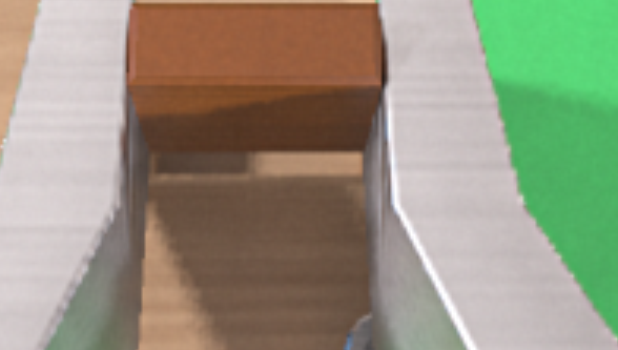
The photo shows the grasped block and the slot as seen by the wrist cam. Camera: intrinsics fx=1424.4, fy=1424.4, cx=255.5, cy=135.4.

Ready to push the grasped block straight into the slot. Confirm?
Yes. It's lined up and straight, so push it straight in.
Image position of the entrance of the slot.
(259, 135)
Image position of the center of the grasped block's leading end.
(256, 119)
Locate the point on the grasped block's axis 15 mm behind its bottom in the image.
(255, 65)
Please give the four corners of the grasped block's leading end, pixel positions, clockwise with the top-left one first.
(157, 91), (355, 90), (357, 148), (156, 148)
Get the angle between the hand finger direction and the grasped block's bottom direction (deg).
68
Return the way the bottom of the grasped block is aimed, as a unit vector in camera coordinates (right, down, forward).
[0.01, 0.27, 0.96]
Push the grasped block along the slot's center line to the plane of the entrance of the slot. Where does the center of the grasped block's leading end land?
(256, 138)
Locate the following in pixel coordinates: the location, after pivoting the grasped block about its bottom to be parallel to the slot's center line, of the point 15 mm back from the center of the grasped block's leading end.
(256, 65)
